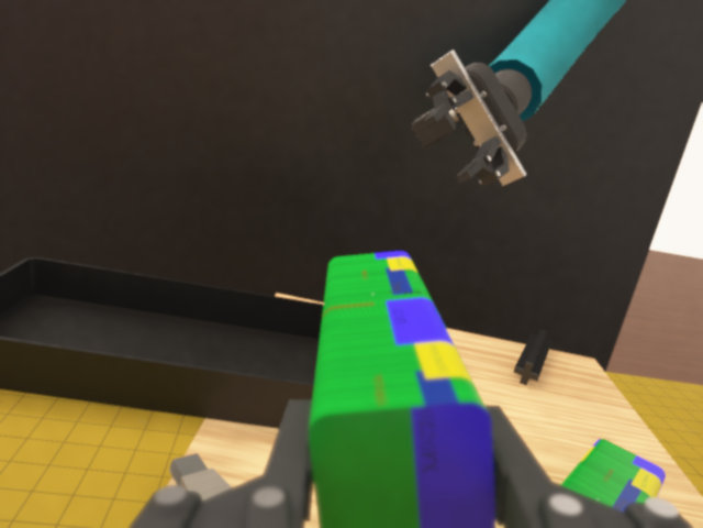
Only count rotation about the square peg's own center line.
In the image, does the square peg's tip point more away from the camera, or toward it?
Away
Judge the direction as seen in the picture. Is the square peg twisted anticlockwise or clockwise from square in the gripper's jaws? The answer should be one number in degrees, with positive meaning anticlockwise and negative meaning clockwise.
7
